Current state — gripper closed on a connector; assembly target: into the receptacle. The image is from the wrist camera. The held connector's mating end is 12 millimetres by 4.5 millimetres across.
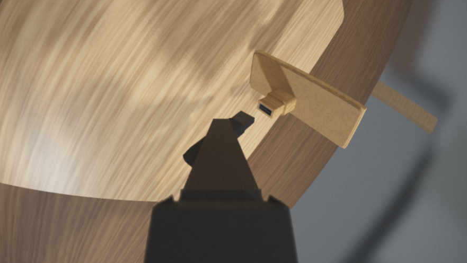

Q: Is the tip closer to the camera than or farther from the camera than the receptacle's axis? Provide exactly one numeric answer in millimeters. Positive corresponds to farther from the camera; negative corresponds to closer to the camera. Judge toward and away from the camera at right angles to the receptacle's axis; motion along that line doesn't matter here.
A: -4
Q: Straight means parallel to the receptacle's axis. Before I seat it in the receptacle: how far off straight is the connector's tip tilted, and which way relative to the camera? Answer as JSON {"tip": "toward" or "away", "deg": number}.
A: {"tip": "away", "deg": 3}
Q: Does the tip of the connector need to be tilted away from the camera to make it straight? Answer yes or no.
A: no
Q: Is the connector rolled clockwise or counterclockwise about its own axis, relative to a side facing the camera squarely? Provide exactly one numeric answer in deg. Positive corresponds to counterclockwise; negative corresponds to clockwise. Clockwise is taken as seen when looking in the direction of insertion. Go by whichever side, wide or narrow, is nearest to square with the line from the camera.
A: 33
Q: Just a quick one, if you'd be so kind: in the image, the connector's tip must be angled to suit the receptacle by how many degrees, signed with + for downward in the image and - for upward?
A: +10°
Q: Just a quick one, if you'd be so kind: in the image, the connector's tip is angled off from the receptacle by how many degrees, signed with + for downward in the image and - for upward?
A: -10°
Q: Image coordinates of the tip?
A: (247, 116)
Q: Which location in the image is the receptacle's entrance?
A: (265, 109)
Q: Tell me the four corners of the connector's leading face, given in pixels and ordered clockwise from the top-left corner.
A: (241, 110), (255, 117), (254, 122), (240, 115)
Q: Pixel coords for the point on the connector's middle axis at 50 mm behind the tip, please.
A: (194, 159)
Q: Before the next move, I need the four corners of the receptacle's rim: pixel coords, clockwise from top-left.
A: (259, 102), (271, 111), (270, 116), (258, 108)
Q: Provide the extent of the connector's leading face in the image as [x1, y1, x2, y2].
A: [240, 110, 255, 122]
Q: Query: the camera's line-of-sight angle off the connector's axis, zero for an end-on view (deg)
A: 50 deg
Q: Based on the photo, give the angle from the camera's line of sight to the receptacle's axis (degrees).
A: 47 deg
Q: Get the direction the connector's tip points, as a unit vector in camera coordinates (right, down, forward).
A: [0.67, -0.50, 0.56]
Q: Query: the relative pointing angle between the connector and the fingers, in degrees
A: 42 deg
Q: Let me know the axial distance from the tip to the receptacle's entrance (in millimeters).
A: 21 mm
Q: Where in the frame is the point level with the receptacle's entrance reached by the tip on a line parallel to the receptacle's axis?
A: (267, 106)
